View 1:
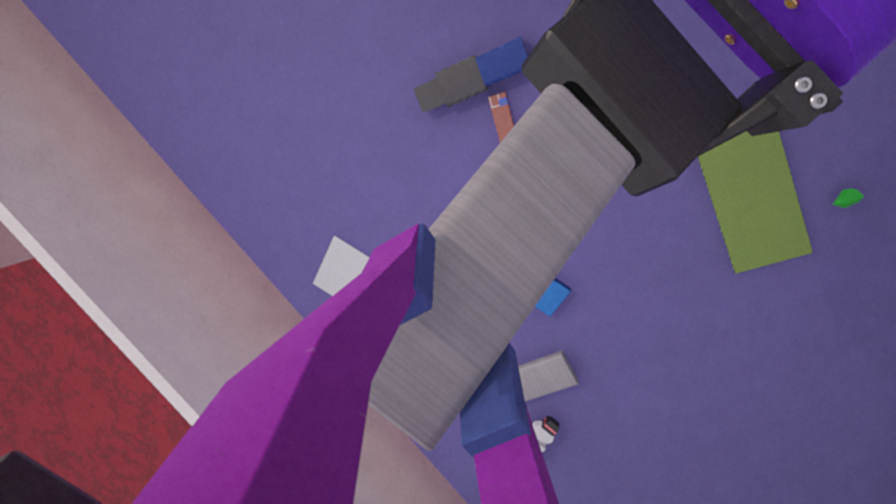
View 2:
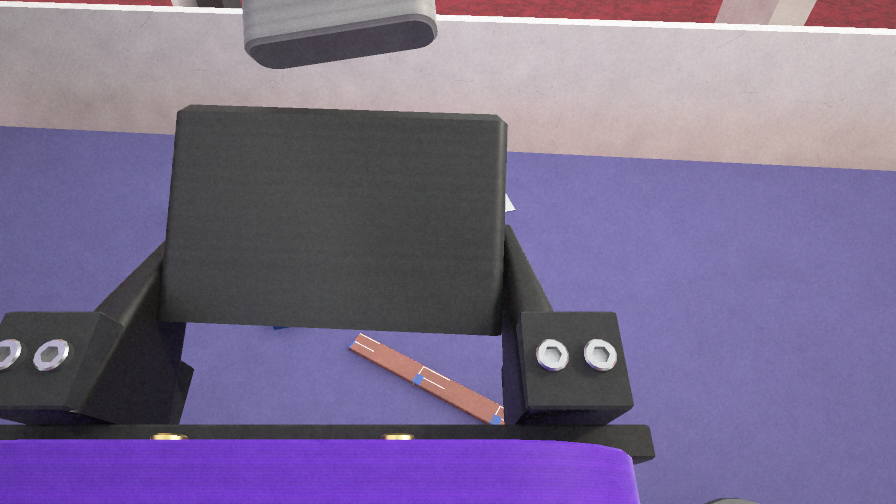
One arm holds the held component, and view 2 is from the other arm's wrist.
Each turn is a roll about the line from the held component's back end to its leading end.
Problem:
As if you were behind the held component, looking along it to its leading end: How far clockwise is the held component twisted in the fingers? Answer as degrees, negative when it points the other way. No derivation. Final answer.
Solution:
-17
